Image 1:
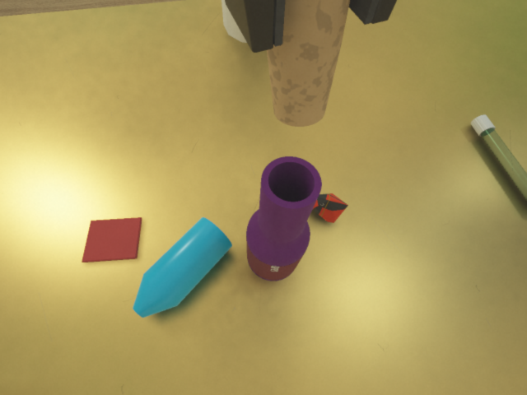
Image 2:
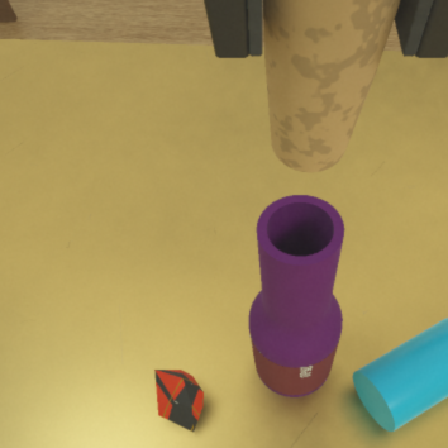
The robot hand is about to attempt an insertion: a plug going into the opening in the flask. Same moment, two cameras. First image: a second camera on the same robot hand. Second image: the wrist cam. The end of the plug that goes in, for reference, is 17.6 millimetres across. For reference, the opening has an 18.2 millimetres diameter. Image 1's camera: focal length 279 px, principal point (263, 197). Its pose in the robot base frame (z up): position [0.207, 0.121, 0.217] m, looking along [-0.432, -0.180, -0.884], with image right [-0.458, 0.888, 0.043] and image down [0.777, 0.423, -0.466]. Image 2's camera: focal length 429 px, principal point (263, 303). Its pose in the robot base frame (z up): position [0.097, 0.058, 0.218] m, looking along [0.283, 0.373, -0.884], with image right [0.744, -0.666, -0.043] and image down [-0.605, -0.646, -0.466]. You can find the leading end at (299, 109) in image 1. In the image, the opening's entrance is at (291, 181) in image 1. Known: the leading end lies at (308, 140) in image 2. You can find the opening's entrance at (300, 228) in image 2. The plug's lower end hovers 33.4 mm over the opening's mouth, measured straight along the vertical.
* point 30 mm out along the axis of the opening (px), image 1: (304, 128)
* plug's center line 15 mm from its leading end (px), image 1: (302, 58)
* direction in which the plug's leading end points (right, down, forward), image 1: [0.05, 0.58, 0.81]
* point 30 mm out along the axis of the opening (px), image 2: (305, 138)
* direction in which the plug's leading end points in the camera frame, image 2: [0.00, 0.32, 0.95]
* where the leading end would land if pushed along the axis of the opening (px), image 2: (302, 241)
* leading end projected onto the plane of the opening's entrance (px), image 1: (286, 172)

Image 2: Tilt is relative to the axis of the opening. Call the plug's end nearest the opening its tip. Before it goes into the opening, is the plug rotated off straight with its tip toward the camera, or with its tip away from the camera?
It's rotated with its tip away from the camera.

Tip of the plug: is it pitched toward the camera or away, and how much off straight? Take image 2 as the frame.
Away, 9.1°

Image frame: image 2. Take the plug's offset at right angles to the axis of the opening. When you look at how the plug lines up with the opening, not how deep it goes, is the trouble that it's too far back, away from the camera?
No

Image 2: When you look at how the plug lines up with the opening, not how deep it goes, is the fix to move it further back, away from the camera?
Yes

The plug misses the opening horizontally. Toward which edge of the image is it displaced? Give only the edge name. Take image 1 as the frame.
left

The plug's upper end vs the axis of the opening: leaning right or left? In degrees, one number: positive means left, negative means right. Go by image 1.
7.3

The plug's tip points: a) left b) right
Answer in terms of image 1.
b

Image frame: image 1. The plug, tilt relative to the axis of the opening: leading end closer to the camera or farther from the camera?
closer

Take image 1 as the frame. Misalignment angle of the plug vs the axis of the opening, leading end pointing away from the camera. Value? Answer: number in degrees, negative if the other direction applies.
-6.4
